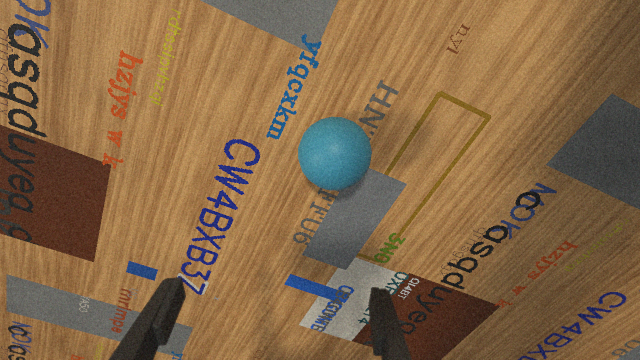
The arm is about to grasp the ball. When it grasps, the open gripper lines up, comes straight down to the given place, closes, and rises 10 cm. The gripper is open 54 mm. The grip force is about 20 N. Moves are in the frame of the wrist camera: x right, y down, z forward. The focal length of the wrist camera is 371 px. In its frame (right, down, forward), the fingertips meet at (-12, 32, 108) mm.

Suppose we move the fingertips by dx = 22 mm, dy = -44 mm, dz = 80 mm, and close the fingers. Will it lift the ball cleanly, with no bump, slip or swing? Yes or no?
Yes

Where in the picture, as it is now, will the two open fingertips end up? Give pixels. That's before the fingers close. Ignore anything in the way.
(285, 154) and (392, 159)

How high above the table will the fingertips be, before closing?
21 mm

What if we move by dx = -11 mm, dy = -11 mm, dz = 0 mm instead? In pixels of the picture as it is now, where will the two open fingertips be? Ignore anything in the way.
(146, 250) and (331, 259)

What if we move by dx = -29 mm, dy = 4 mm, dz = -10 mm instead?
(61, 310) and (265, 320)
